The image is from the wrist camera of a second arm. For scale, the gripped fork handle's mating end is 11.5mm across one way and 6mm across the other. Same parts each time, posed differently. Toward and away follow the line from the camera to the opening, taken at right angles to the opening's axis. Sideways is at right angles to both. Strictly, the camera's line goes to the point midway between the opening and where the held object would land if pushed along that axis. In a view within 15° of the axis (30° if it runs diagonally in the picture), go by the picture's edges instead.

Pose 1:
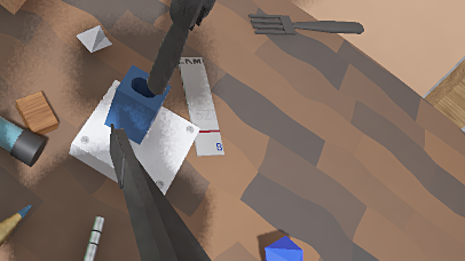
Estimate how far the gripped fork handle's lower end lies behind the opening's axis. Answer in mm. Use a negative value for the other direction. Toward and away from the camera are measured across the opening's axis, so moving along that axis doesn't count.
-3.9
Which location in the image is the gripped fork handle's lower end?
(153,89)

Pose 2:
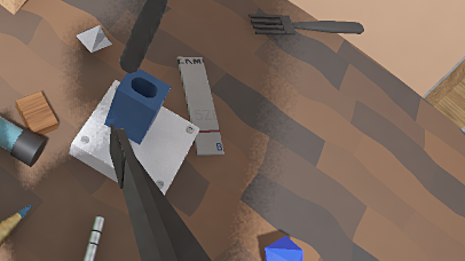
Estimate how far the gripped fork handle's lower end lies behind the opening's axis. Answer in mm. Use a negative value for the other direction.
+2.1
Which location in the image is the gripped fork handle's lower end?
(126,69)

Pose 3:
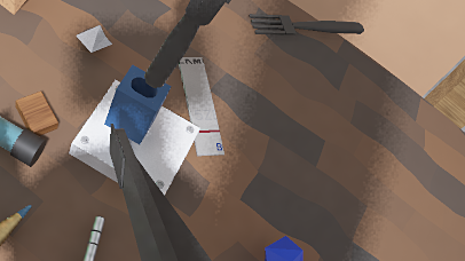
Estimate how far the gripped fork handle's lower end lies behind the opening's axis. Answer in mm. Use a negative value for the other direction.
-0.4
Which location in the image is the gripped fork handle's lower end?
(151,83)

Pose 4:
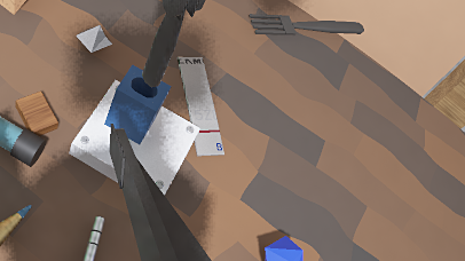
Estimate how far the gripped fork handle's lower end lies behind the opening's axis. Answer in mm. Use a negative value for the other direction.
+1.5
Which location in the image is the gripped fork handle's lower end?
(149,82)
